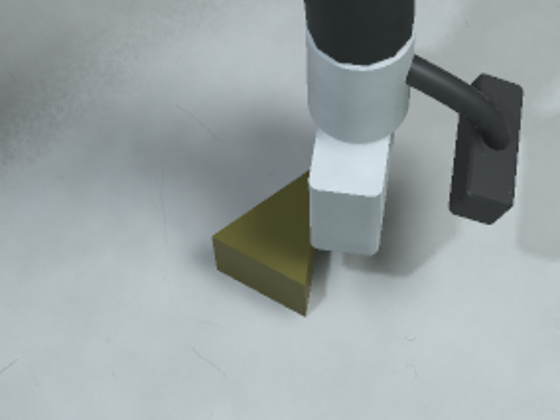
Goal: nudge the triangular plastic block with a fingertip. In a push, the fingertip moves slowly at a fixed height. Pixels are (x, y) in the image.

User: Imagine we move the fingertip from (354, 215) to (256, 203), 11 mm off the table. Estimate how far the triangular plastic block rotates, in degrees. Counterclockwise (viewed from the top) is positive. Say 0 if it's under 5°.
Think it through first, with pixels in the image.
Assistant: In the image, it goes mostly left.
The center of mass is at (282, 243). Projected to the push's height, it's at (282, 251).
The push's line passes above the center of mass.
Pushing left, above the center of mass, turns it counterclockwise.
Answer: 47
